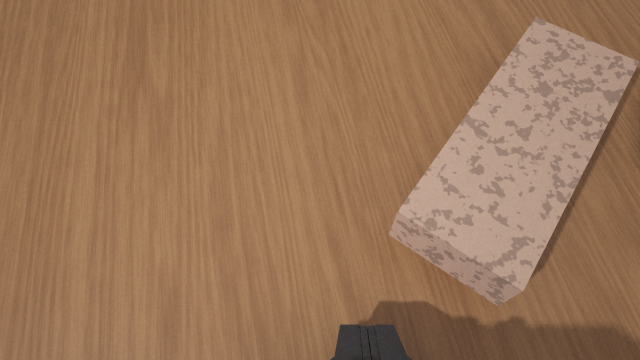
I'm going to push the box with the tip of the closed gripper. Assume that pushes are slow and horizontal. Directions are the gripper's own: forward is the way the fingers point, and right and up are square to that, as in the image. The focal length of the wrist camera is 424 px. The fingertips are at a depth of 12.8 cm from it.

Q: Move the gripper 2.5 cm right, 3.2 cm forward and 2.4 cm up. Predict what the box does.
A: It slides along with almost no turn.
